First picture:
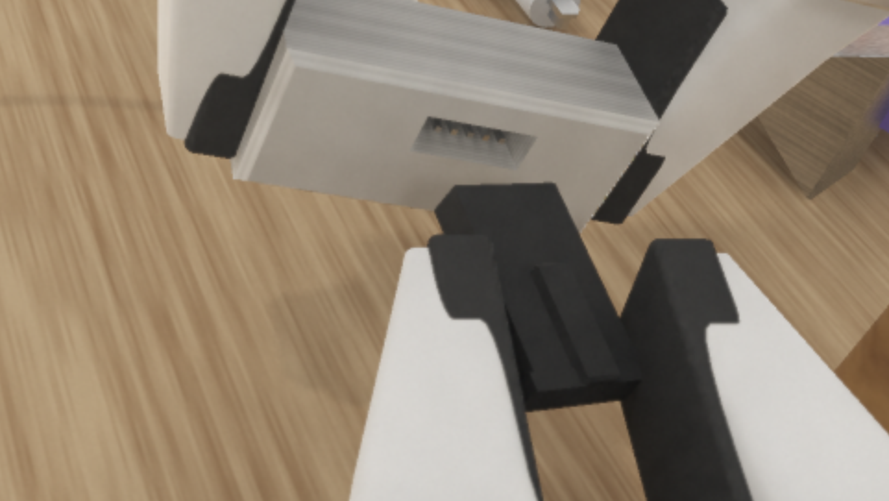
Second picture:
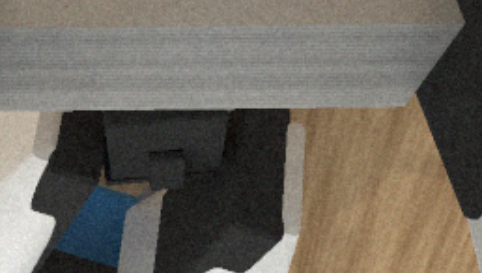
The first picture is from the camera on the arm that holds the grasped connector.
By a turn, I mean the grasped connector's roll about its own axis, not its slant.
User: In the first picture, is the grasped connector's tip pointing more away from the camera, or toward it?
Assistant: Away

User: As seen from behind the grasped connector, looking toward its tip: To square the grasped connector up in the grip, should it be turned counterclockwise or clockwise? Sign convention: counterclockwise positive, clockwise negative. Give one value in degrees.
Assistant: 19.0

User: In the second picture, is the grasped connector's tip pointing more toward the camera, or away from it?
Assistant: Toward

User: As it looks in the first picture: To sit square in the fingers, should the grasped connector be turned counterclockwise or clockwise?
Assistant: Counterclockwise
